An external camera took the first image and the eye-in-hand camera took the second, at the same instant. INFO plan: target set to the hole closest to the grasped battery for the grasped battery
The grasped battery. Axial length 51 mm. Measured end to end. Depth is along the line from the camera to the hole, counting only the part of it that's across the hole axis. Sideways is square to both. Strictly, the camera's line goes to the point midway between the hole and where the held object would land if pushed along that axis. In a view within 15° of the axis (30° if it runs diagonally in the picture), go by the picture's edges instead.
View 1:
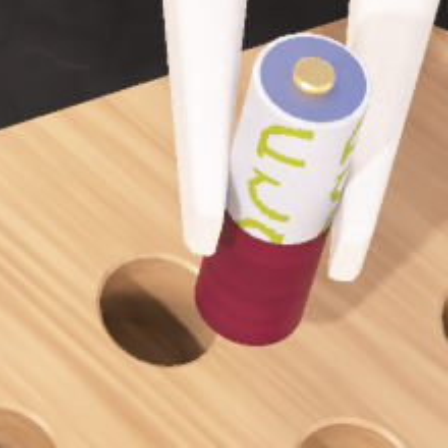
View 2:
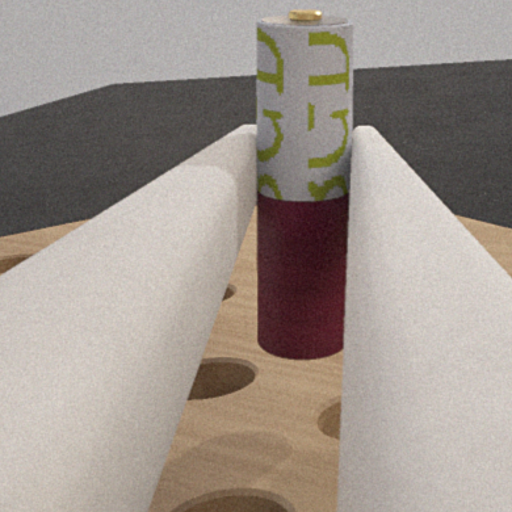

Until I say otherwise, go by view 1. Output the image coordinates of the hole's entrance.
x=160, y=309
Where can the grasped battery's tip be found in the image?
x=248, y=301
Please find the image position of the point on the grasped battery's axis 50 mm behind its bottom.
x=313, y=78
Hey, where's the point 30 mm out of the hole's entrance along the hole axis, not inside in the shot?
x=211, y=201
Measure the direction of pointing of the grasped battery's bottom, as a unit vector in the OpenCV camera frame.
[0.01, 0.67, 0.74]
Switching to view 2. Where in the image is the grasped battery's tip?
x=303, y=340
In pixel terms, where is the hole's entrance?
x=370, y=413
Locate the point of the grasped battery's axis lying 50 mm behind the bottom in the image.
x=305, y=19
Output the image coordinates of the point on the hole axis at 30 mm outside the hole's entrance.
x=355, y=221
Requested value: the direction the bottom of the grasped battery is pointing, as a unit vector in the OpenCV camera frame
[-0.01, 0.99, 0.14]
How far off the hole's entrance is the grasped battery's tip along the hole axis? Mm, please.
11.3 mm
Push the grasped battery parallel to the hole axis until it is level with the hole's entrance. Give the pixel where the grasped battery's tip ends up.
x=309, y=411
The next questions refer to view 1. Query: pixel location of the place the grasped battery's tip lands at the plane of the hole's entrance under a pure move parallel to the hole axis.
x=228, y=340
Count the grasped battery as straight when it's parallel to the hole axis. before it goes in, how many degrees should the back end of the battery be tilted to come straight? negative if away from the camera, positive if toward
+2°
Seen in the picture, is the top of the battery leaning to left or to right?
left
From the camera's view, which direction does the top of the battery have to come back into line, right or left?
Right
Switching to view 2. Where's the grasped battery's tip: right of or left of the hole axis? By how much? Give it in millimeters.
Left, 9.3 mm
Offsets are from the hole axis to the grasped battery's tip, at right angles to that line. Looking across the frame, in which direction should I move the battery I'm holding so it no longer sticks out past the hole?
To the right.
